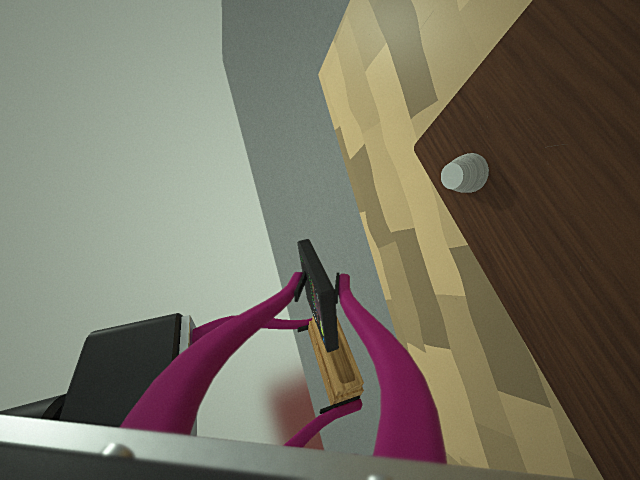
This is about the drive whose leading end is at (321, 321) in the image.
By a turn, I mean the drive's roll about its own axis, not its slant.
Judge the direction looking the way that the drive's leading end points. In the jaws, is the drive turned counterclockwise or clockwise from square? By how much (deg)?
Counterclockwise, 24°

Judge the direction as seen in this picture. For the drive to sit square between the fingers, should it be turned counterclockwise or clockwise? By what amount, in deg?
Clockwise, 24°

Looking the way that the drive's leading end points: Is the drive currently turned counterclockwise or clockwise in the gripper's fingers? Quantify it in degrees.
Counterclockwise, 24°
